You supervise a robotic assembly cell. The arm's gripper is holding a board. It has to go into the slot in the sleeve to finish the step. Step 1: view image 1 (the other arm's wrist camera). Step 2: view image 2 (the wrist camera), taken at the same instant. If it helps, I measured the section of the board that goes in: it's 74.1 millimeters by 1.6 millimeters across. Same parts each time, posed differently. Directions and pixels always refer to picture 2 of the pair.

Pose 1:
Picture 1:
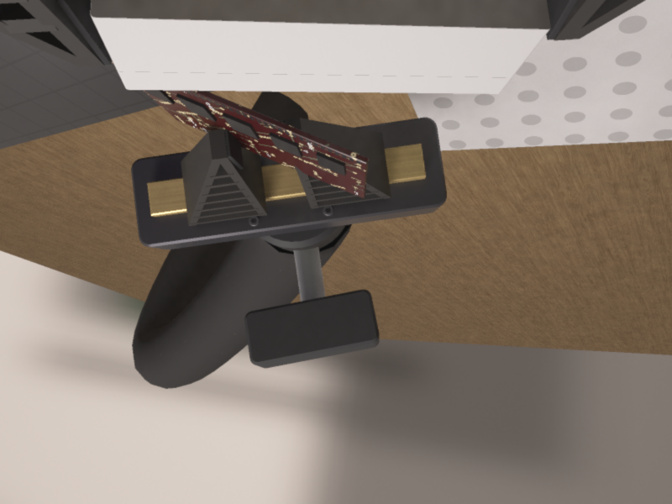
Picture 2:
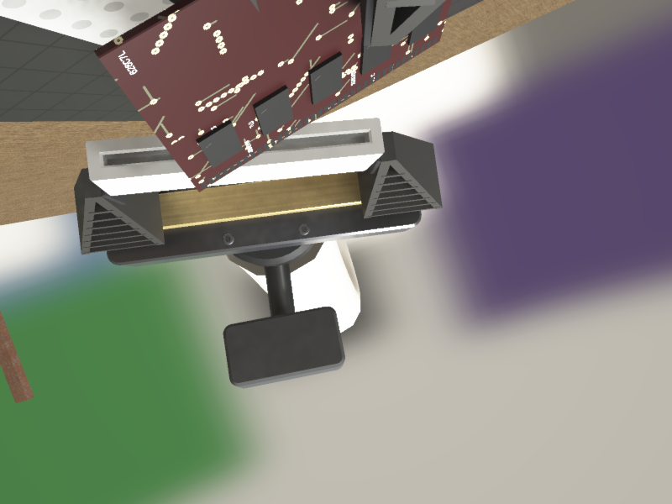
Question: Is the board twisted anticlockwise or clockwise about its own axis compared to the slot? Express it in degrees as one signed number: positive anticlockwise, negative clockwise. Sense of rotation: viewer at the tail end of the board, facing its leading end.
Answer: 26
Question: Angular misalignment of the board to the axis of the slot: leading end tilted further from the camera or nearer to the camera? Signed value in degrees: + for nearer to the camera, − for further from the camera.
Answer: 6
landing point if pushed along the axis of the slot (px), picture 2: (310, 134)

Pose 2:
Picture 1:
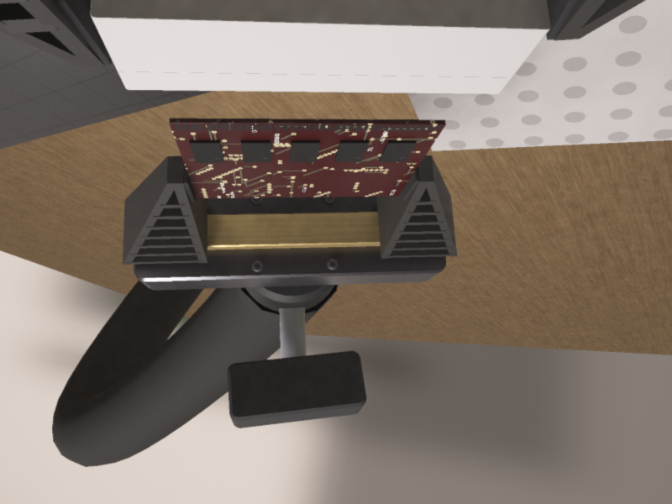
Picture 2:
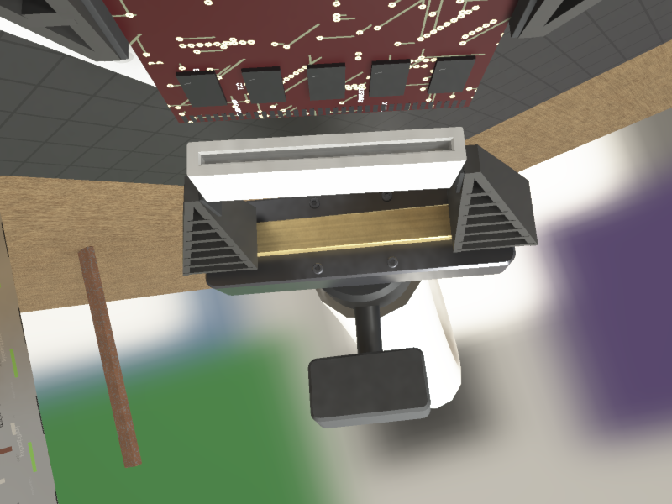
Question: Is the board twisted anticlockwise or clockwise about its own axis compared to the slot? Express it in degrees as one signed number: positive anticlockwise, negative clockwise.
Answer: 0
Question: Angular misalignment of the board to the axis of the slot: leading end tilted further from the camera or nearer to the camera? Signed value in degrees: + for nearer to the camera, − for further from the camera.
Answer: 0
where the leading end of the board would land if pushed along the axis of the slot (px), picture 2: (326, 151)

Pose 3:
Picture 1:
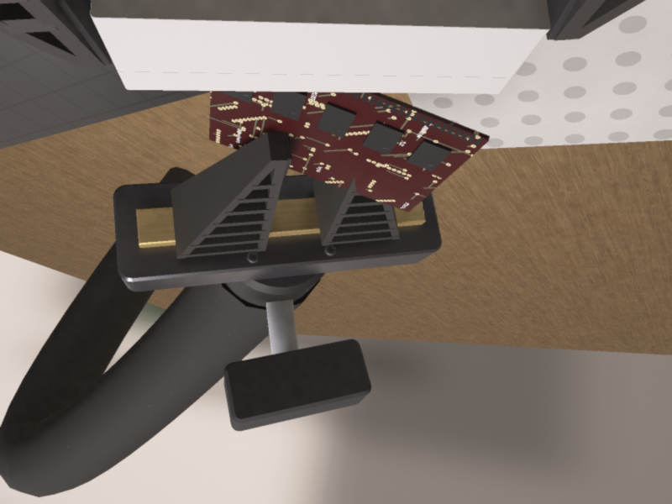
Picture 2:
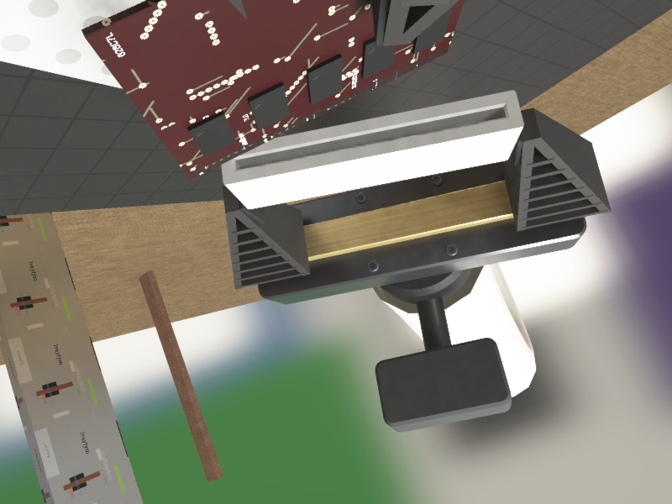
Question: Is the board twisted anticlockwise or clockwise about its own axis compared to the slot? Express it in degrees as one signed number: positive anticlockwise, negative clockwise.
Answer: 19
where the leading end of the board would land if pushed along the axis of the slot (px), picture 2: (327, 133)
